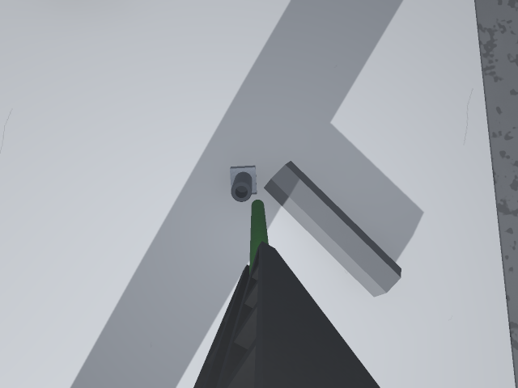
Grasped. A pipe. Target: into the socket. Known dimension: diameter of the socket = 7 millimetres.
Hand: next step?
Move the pipe 9.0 mm left and 5.3 mm up in the image. Then slide it straight in.
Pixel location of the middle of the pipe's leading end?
(257, 205)
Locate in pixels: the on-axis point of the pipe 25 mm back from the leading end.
(258, 218)
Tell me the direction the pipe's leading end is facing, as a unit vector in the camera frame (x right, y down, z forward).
[-0.01, -0.20, 0.98]
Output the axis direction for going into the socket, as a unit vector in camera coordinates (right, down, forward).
[-0.01, -0.21, 0.98]
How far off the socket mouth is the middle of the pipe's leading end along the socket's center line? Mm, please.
Can't tell exactly when looking along the axis: probably 2 to 23 mm. A side view would help.
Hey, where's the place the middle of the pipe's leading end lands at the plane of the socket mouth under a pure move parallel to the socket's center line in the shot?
(257, 201)
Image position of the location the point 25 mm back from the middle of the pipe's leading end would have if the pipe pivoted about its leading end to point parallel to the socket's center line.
(258, 218)
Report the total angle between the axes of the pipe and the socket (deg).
1
